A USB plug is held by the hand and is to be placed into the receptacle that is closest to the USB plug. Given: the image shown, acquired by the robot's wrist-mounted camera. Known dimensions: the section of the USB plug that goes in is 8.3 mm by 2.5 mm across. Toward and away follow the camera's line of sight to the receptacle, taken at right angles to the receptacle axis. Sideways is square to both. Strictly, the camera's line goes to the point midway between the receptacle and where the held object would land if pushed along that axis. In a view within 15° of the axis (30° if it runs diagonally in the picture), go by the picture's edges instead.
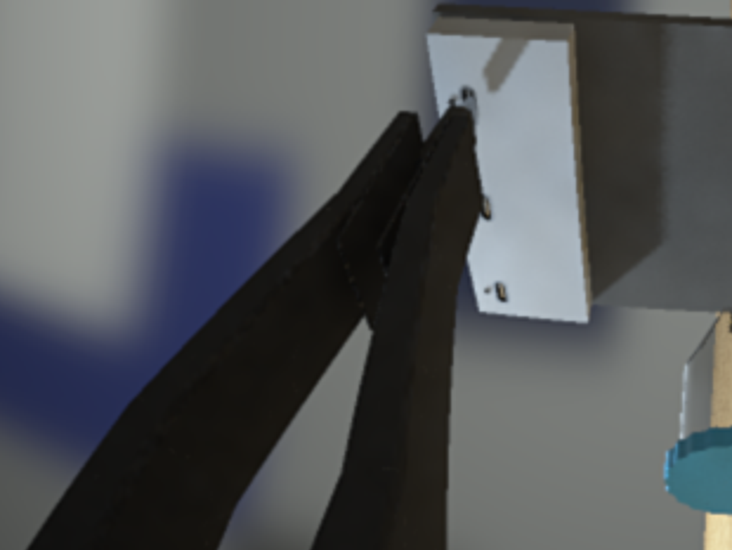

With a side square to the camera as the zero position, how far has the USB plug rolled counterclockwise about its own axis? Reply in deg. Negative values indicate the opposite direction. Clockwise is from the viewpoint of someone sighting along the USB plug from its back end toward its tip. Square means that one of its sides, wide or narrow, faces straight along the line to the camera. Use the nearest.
34.3
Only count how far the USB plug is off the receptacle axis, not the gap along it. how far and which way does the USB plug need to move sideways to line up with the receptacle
1.6 mm left
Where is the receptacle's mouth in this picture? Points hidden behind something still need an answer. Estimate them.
(468, 103)
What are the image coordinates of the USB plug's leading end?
(472, 110)
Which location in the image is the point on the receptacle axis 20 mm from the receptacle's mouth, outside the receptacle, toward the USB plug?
(443, 154)
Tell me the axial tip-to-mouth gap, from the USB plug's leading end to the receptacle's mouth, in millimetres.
2.0 mm
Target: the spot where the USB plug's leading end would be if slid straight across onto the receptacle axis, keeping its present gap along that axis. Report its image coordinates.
(466, 108)
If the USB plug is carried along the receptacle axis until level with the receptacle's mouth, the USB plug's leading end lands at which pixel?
(474, 106)
